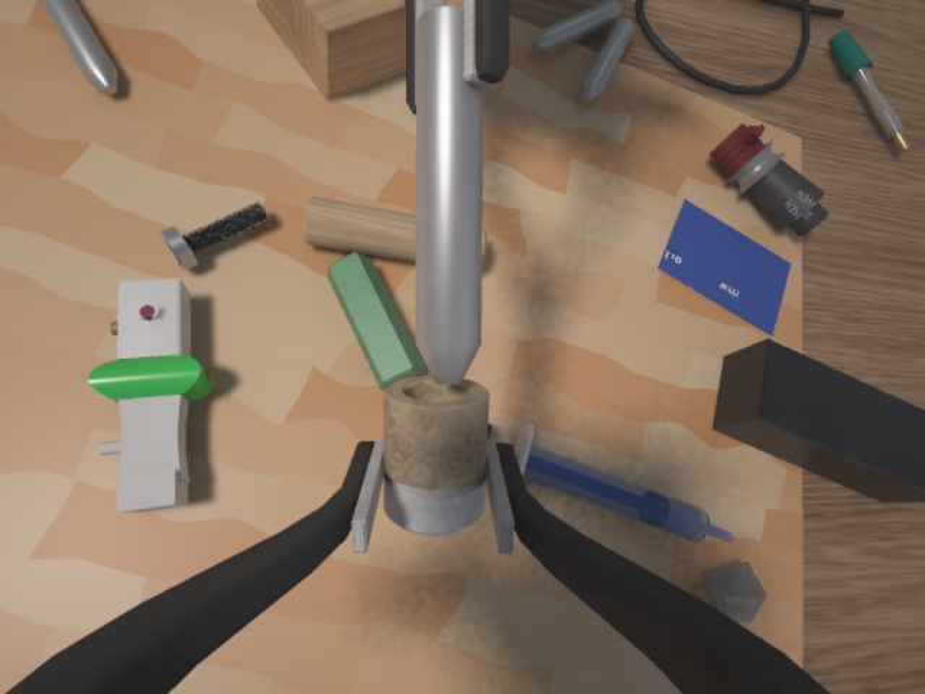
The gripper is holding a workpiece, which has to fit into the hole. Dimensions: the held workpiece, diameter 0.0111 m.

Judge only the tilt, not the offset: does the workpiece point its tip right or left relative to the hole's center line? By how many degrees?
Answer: 1° right
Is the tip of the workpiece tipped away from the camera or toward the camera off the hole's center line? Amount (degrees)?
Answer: 10° toward
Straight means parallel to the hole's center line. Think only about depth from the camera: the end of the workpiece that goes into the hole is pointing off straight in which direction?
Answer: Toward the camera
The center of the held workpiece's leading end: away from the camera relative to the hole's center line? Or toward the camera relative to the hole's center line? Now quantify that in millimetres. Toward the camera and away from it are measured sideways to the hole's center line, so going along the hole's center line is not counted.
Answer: 3.0 mm toward
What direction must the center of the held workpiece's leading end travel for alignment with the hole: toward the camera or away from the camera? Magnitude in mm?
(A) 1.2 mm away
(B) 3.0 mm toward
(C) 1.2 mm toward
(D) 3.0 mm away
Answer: D
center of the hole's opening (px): (437, 389)
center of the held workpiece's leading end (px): (448, 383)
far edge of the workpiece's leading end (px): (448, 381)
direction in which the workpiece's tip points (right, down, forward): [-0.01, 1.00, 0.05]
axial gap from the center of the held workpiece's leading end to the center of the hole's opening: 2.2 mm
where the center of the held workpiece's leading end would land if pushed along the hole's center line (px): (448, 395)
